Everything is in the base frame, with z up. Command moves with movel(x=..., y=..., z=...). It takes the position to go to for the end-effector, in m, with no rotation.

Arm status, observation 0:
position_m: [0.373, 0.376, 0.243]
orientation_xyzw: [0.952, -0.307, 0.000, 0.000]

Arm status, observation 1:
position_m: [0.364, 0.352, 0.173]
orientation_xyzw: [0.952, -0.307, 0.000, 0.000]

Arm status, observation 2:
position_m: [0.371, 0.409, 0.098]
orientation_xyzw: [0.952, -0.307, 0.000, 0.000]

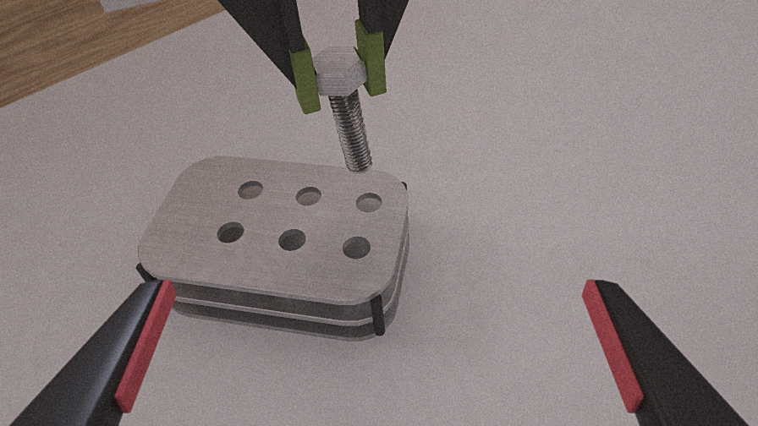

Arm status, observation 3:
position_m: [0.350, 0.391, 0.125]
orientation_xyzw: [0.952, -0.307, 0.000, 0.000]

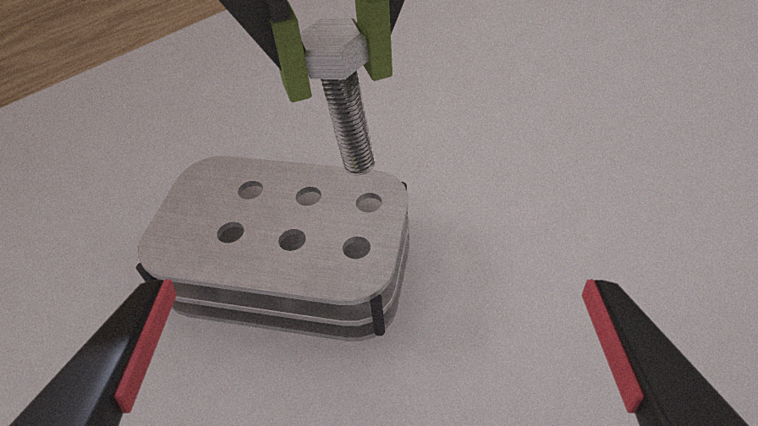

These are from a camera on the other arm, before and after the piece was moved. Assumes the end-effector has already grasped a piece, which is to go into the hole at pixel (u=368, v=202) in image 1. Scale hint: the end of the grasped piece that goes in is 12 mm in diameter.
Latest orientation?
[0.952, -0.307, 0.000, 0.000]
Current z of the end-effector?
0.125
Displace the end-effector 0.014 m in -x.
movel(x=0.336, y=0.391, z=0.125)
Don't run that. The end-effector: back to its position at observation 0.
movel(x=0.373, y=0.376, z=0.243)
